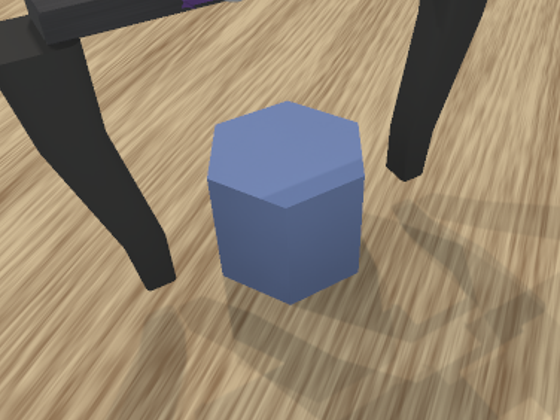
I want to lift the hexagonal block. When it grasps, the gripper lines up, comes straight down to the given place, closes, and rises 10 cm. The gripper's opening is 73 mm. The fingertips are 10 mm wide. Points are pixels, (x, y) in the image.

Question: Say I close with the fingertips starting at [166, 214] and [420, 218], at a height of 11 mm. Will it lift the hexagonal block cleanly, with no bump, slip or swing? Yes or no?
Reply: Yes
